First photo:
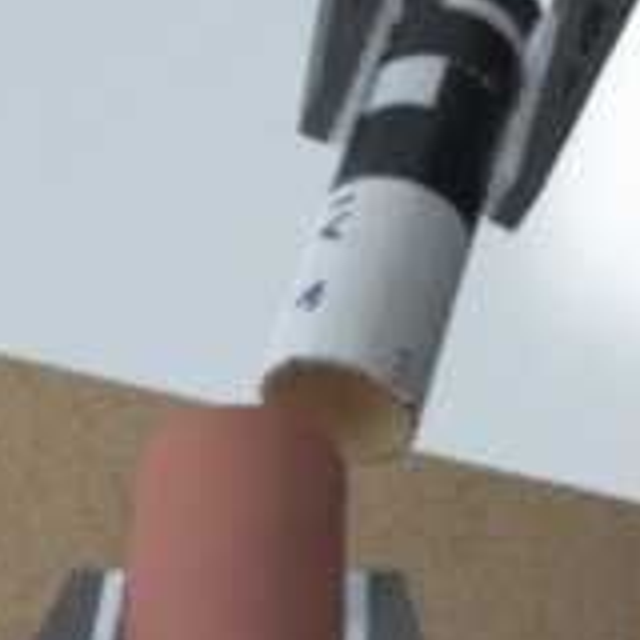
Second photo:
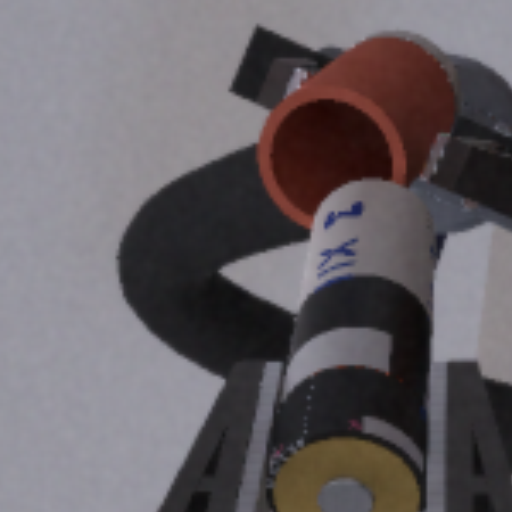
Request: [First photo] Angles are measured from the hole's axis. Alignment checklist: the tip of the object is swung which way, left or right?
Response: left
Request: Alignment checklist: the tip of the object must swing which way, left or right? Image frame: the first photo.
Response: right
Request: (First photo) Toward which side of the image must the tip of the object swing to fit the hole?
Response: Right
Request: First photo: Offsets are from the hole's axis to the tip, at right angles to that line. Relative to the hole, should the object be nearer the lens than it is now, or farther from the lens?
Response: Farther
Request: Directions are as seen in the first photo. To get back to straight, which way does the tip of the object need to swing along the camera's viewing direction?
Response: Toward the camera
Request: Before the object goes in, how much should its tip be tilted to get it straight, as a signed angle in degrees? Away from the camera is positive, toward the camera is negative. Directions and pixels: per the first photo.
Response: -6°
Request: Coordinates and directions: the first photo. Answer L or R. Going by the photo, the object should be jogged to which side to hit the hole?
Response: L
